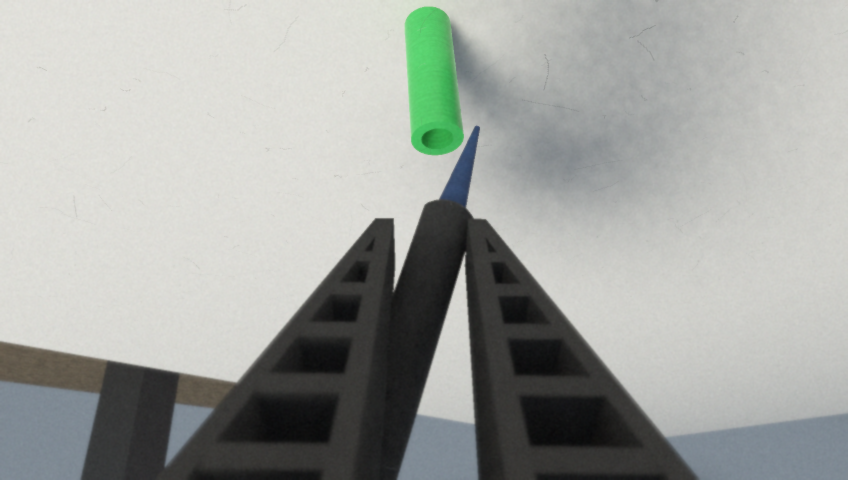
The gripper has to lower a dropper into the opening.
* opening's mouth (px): (437, 139)
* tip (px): (477, 127)
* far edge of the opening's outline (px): (439, 149)
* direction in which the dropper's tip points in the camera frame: [0.29, -0.86, 0.43]
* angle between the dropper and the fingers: 34°
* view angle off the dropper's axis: 52°

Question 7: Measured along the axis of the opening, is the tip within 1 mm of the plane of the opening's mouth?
yes
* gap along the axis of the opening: 0.4 mm
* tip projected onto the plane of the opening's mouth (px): (477, 126)
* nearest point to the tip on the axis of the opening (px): (437, 140)

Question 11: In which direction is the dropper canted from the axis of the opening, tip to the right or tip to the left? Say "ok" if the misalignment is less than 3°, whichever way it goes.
right

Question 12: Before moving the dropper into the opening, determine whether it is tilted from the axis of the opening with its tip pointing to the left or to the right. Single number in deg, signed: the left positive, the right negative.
-20

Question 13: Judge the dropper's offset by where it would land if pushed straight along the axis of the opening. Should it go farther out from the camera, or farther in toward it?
Farther out from the camera, 3.0 mm.
